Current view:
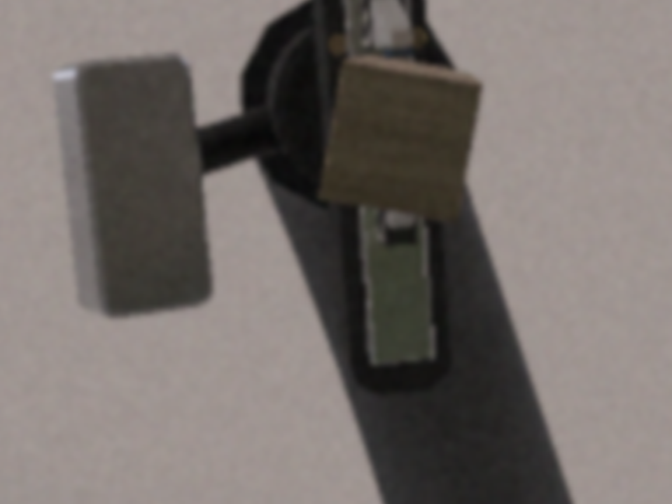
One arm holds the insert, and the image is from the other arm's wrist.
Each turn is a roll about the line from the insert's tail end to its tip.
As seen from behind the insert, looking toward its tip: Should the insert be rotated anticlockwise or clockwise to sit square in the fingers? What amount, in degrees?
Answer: clockwise, 14 degrees
